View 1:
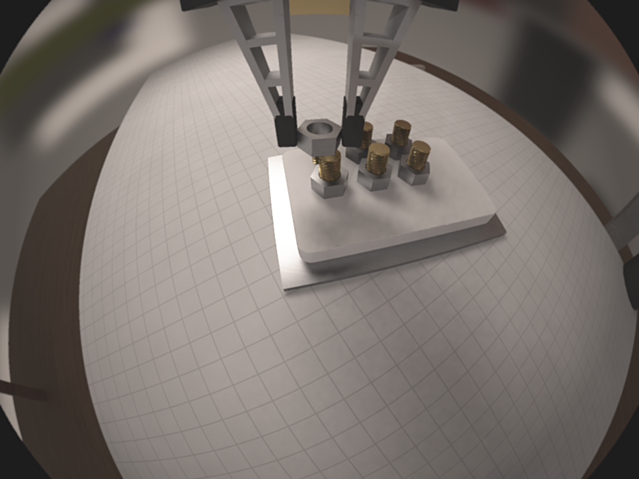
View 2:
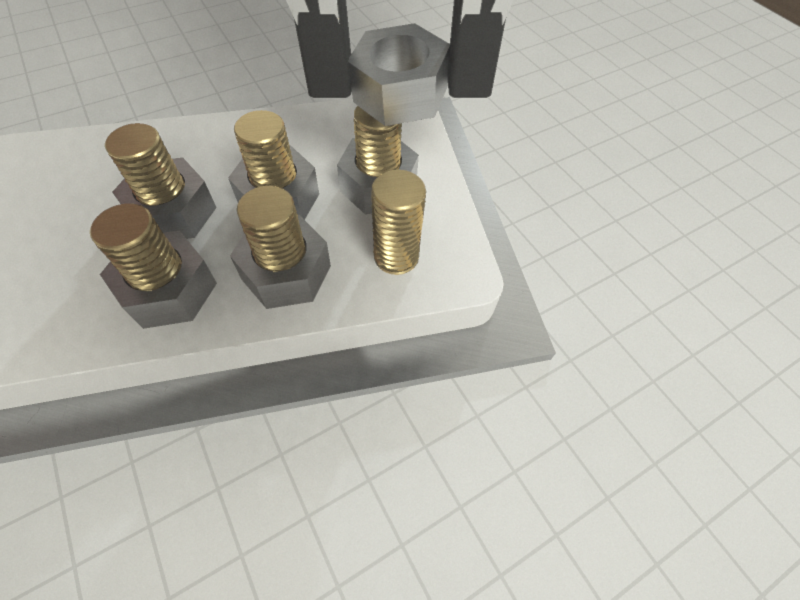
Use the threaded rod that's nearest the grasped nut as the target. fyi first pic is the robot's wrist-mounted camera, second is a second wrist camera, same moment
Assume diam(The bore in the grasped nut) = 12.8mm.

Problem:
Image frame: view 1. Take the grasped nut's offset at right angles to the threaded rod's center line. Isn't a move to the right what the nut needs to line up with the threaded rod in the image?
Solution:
Yes
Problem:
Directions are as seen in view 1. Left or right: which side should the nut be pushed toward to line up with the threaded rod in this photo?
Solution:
right
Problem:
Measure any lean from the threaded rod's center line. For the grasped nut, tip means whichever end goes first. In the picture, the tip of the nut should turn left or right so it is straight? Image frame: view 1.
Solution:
right
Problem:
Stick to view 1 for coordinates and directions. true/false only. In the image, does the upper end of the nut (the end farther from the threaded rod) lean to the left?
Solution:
false
